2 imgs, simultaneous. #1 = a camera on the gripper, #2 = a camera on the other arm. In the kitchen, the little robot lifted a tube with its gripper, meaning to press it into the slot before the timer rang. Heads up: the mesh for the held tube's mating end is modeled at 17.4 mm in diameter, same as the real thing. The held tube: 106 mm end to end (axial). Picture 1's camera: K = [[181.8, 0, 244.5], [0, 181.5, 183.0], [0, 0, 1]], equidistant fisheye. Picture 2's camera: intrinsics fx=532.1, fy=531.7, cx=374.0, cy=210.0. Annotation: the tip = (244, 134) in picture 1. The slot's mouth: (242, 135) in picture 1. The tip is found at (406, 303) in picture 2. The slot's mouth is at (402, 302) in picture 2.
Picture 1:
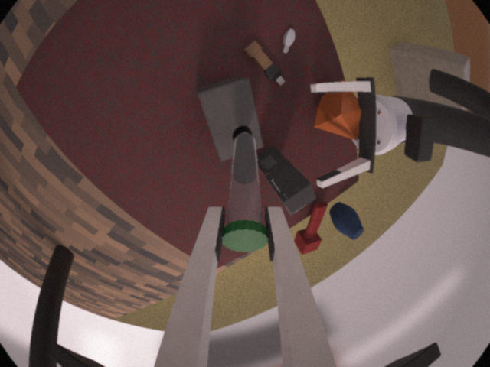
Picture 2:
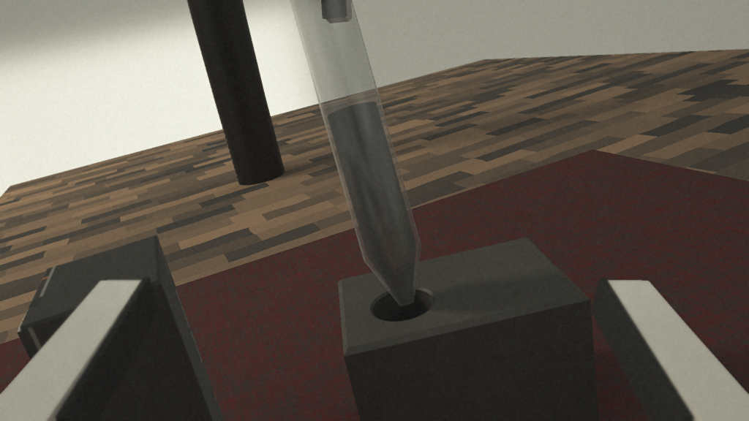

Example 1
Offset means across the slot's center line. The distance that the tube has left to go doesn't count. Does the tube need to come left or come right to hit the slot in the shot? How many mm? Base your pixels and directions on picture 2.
Left, 1.3 mm

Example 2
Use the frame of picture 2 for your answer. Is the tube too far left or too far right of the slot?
right
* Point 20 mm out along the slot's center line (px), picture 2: (389, 242)
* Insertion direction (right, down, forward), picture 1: [-0.28, -0.55, 0.79]
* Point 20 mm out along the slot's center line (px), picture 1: (249, 143)
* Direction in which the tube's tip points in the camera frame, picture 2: [0.27, 0.96, 0.04]
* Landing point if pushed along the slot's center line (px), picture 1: (244, 133)
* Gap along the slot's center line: 0.8 mm
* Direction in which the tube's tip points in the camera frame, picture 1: [0.00, -0.67, 0.74]
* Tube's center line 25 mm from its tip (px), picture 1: (244, 148)

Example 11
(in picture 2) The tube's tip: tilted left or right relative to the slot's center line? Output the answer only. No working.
Right

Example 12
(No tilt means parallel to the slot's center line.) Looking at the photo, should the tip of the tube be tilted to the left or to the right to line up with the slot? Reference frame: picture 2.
To the left.

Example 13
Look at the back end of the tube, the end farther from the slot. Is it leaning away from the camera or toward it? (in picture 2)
Away

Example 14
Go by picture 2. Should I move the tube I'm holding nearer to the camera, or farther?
I should move it farther.

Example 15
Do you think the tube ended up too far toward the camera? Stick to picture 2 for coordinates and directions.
Yes
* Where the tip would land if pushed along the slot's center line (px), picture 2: (407, 305)

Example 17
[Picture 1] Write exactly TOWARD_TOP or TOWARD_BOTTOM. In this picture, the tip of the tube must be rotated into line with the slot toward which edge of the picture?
TOWARD_BOTTOM

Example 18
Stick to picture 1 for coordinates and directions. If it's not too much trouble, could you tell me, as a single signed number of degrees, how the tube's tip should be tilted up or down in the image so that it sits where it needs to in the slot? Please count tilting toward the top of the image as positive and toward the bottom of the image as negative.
-7°

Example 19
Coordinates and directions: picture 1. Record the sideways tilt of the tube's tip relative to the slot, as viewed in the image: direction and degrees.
Right, 16°

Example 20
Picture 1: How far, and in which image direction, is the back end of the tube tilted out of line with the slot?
16° to the left
